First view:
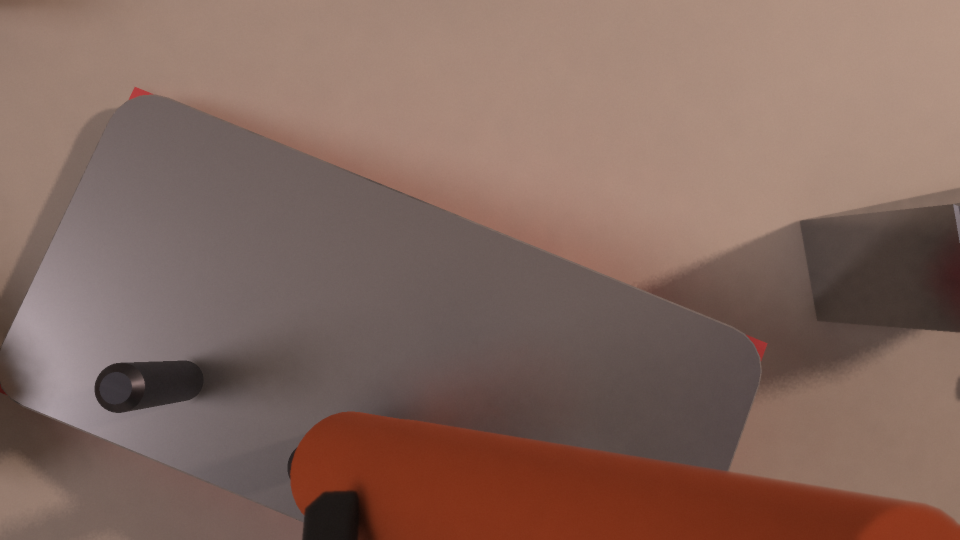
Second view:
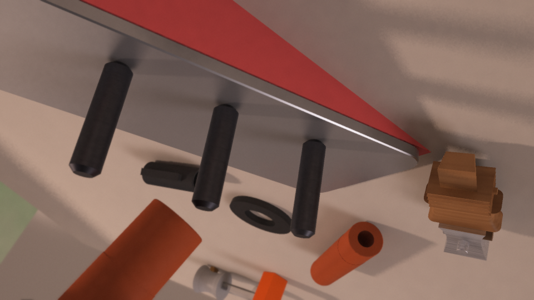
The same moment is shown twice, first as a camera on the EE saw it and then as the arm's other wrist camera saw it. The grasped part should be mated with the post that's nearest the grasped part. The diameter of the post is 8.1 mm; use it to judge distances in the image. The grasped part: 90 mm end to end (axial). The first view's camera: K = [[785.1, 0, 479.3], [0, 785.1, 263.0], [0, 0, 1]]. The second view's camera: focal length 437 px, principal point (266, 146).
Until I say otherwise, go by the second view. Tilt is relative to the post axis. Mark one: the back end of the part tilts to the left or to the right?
left
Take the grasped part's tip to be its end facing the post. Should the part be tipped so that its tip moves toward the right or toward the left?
Its tip should move toward the left.
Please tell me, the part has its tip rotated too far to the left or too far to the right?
Too far to the right.
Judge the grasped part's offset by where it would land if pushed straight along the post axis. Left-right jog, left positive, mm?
-6 mm
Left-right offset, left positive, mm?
6 mm
